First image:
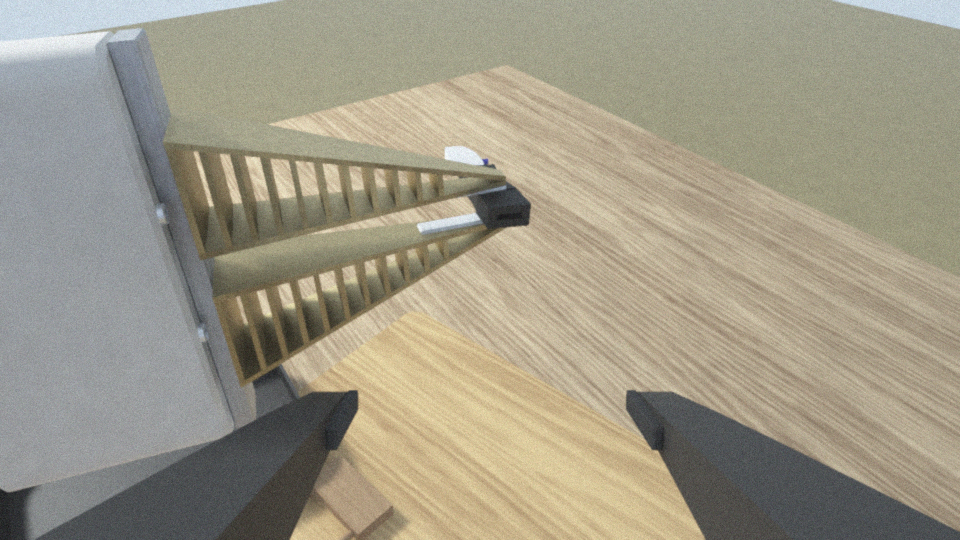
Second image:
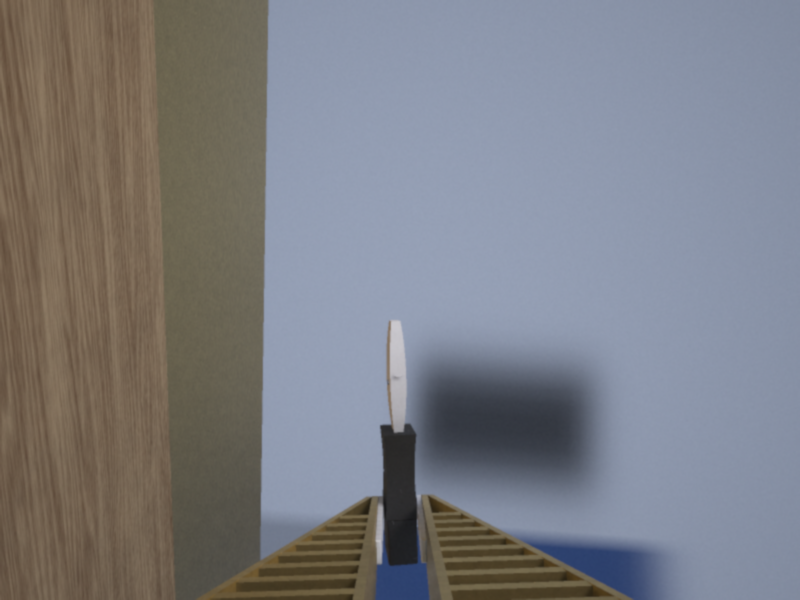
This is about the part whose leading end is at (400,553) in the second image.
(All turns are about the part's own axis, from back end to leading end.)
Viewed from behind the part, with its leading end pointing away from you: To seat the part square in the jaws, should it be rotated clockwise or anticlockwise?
Clockwise
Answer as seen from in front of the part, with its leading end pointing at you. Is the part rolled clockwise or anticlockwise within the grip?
Clockwise
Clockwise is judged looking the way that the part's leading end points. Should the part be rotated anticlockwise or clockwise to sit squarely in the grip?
Clockwise
